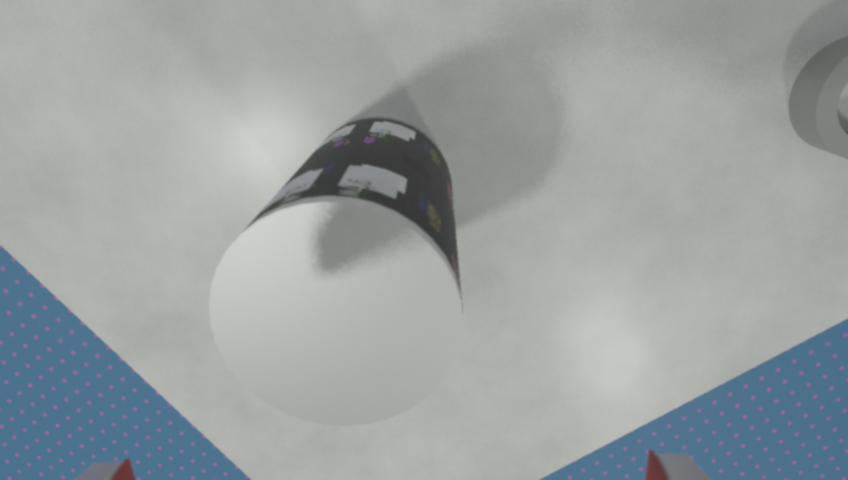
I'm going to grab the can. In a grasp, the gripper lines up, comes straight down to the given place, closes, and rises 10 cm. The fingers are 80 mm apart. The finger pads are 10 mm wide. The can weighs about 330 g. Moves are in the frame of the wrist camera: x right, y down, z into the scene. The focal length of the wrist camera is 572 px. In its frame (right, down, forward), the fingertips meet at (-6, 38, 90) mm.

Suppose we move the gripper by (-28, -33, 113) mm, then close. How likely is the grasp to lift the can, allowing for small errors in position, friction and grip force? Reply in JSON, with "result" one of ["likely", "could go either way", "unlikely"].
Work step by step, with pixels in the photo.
Open fingertips: (217, 257) and (441, 250)
Their height above the table: 66 mm
Way in: a finger hits the can at (445, 349).
Answer: {"result": "unlikely"}

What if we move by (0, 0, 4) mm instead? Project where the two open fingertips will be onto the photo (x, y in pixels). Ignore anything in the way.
(148, 473) and (635, 466)

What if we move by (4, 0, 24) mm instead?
(215, 433) and (618, 426)
